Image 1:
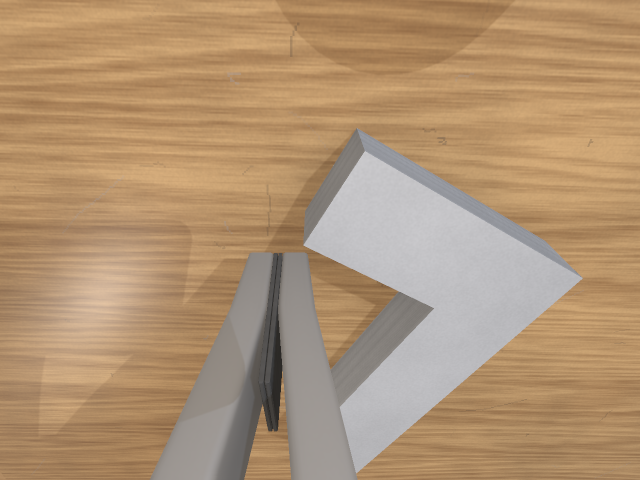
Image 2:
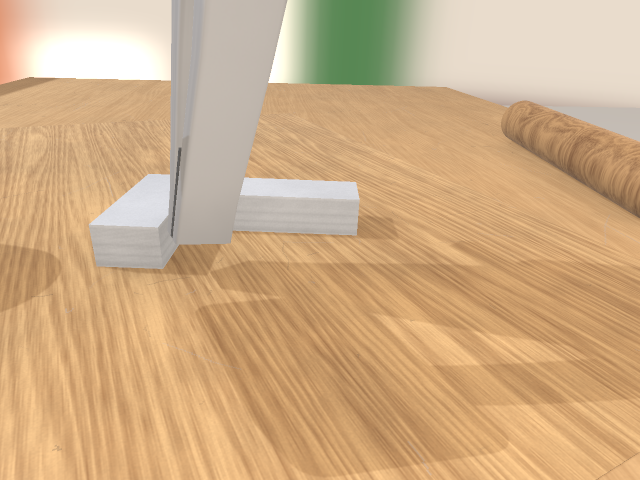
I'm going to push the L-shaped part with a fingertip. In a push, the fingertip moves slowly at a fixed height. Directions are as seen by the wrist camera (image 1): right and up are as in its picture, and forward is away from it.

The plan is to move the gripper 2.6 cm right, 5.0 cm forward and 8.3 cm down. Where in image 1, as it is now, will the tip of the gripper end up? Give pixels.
[356, 467]

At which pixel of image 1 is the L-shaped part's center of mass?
[404, 327]

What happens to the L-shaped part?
It slides, and turns counterclockwise by about 25° (seen from above).
